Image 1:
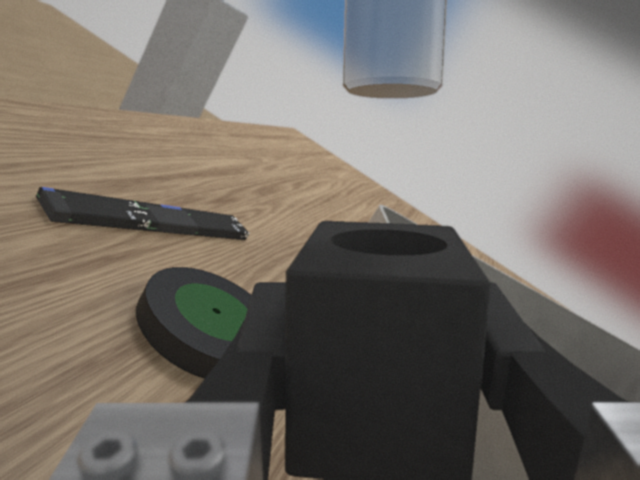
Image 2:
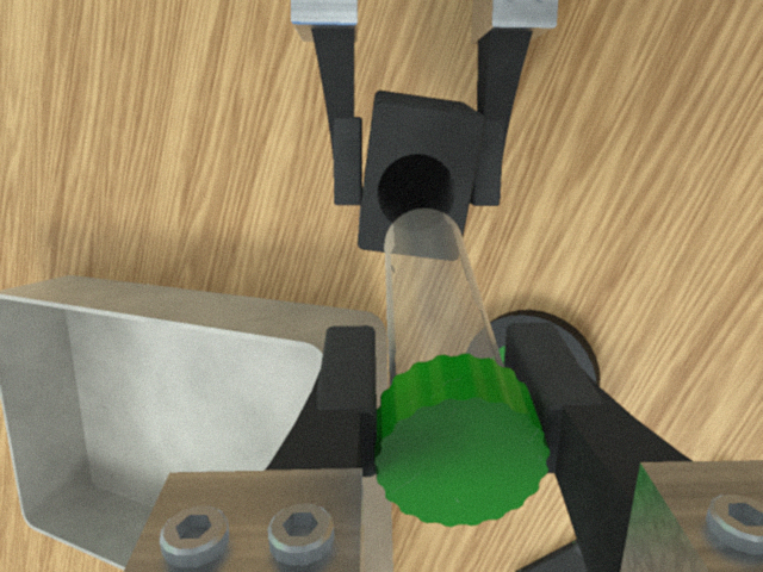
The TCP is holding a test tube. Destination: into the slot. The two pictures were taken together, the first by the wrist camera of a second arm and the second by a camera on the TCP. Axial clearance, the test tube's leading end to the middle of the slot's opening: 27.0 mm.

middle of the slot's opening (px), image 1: (388, 240)
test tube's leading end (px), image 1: (391, 91)
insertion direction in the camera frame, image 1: [-0.02, 0.98, 0.21]
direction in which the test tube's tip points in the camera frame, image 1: [-0.02, 0.99, 0.11]
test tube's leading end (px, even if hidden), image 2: (423, 243)
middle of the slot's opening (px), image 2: (416, 193)
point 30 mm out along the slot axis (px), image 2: (425, 224)
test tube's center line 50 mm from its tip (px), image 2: (445, 369)
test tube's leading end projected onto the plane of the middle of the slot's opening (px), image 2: (415, 212)
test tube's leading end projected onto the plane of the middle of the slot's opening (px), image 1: (385, 234)
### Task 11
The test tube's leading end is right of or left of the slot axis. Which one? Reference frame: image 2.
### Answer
left
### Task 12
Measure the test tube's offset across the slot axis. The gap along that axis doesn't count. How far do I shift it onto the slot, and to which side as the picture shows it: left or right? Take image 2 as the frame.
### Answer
1.7 mm to the right
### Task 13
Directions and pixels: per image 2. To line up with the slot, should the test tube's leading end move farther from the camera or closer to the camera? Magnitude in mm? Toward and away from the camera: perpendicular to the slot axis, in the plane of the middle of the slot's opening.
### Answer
closer, 5.2 mm
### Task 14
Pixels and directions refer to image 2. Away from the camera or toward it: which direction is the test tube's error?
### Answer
Away from the camera.
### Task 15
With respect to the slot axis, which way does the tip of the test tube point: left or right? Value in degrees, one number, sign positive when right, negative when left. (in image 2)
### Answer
2
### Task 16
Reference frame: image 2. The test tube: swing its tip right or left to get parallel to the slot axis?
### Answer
left
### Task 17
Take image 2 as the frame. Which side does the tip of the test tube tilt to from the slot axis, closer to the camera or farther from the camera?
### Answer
closer
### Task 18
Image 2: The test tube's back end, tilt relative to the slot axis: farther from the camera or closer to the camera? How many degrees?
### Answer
farther, 5 deg
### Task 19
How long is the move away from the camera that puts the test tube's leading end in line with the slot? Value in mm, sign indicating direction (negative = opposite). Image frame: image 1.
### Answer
-5.5
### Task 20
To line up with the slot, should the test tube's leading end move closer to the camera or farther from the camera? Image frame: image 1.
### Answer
closer
